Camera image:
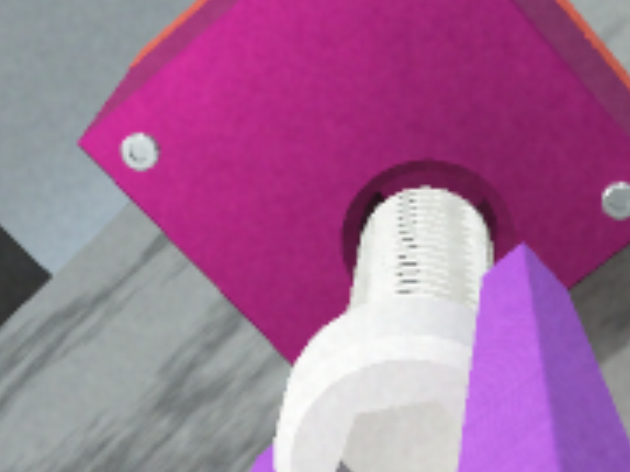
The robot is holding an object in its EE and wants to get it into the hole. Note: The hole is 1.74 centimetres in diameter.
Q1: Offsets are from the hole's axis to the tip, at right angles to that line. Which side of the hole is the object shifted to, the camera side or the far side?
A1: The camera side, 1 mm.
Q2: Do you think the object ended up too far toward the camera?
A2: Yes
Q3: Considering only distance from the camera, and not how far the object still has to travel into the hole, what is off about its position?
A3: It is too close to the camera
